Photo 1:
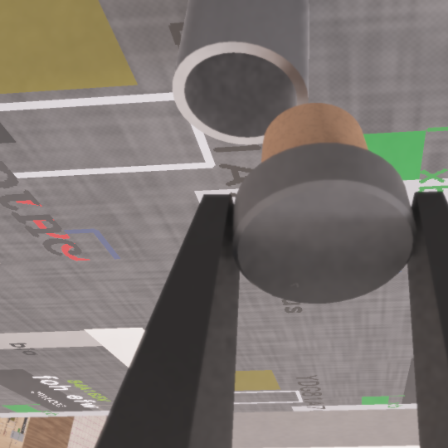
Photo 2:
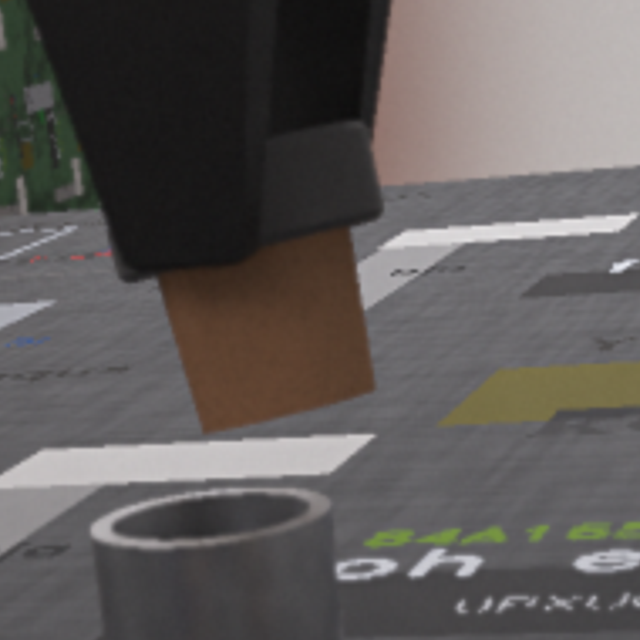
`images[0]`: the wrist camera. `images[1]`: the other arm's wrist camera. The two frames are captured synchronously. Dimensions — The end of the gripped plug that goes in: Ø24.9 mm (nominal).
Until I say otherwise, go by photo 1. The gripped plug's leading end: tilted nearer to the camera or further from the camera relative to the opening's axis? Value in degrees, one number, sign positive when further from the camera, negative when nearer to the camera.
10
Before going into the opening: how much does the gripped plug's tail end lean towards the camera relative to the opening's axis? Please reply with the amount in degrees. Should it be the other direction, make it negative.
10
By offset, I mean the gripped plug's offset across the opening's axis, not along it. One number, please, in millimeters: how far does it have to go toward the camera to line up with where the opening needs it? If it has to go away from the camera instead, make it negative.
+3.8 mm
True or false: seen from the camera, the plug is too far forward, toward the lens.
False
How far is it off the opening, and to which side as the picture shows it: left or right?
16.9 mm to the right
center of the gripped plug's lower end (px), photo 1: [313, 146]
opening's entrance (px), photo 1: [241, 98]
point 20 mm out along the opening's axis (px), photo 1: [234, 167]
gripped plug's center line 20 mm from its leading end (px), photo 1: [320, 208]
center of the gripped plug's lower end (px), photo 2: [289, 411]
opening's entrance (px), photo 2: [210, 516]
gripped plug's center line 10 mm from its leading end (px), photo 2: [271, 333]
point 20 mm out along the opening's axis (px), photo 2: [192, 354]
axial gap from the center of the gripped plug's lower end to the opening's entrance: 0.95 cm
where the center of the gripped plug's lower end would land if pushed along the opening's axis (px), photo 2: [296, 484]
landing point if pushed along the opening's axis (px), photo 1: [313, 116]
